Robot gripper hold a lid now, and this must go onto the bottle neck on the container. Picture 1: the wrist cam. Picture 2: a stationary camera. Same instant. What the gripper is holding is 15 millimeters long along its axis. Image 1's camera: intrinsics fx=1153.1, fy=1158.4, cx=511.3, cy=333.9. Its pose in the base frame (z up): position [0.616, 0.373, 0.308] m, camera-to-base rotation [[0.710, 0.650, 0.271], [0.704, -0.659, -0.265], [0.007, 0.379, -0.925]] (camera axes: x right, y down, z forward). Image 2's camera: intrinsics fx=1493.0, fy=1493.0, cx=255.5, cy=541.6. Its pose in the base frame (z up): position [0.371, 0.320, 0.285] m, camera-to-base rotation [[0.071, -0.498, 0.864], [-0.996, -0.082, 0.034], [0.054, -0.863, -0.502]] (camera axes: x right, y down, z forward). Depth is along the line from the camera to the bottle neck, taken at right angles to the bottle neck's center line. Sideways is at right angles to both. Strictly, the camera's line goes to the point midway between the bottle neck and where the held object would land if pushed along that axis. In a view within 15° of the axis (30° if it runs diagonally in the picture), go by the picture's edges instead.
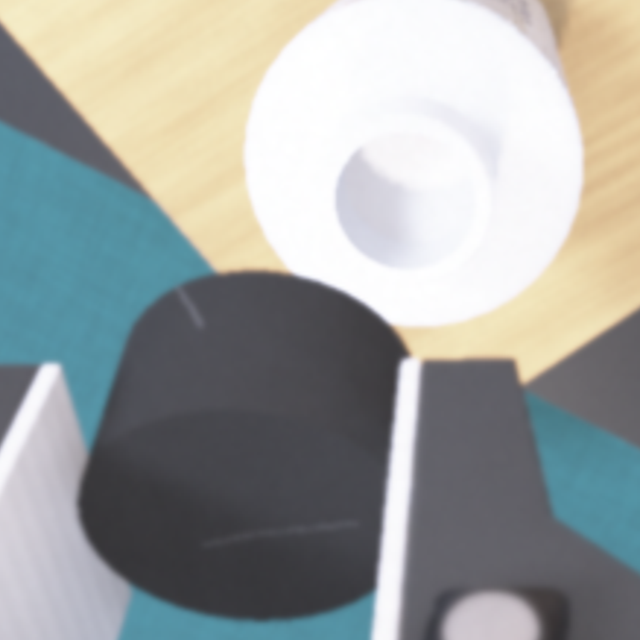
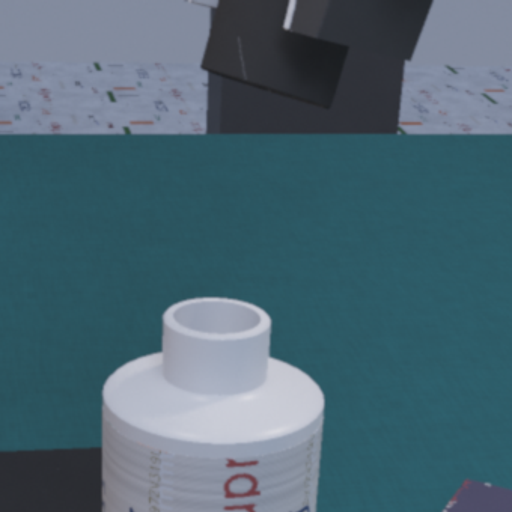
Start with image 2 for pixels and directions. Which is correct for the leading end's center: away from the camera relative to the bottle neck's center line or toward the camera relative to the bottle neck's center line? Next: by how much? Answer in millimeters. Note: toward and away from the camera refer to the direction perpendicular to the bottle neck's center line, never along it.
Toward, 4 mm
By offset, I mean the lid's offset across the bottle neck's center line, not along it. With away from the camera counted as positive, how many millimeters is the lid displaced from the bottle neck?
-4 mm
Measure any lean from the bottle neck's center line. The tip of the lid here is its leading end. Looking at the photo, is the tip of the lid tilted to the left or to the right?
To the left.
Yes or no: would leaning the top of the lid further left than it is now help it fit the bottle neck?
yes
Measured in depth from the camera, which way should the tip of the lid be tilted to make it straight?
Away from the camera
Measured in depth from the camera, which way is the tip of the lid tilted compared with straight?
Toward the camera
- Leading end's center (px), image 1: (273, 380)
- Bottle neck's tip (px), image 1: (405, 203)
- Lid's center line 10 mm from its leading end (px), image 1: (256, 475)
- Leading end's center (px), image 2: (265, 89)
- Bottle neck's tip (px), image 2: (217, 317)
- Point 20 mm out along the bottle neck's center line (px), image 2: (221, 213)
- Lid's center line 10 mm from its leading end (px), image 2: (282, 29)
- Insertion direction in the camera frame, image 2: [-0.05, 0.86, 0.50]
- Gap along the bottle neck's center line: 43 mm
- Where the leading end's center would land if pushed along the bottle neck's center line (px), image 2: (251, 326)
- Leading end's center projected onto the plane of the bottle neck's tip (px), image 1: (342, 223)
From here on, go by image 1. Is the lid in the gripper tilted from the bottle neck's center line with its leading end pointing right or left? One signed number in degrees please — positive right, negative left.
-8
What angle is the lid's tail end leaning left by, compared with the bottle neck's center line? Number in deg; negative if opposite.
-8
